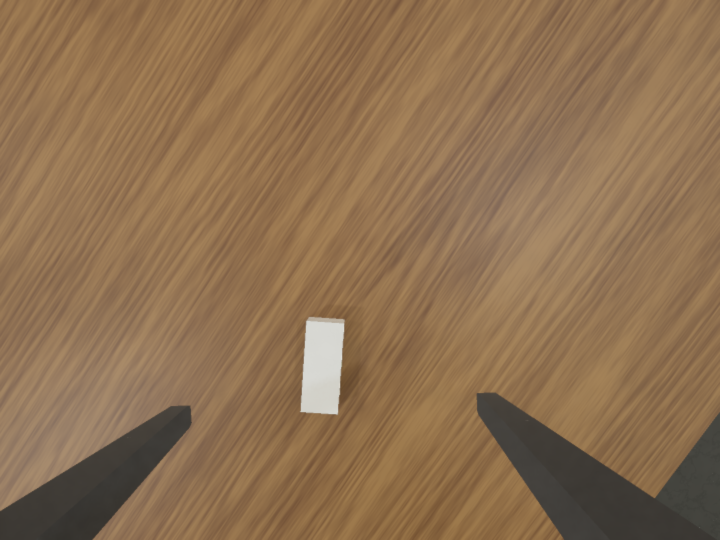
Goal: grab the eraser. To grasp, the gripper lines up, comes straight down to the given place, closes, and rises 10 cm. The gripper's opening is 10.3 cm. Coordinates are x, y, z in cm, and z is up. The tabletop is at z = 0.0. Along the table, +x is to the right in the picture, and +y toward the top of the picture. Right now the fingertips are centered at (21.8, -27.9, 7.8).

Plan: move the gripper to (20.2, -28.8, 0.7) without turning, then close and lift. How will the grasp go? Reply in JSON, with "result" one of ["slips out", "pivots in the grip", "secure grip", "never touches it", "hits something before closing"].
{"result": "secure grip"}
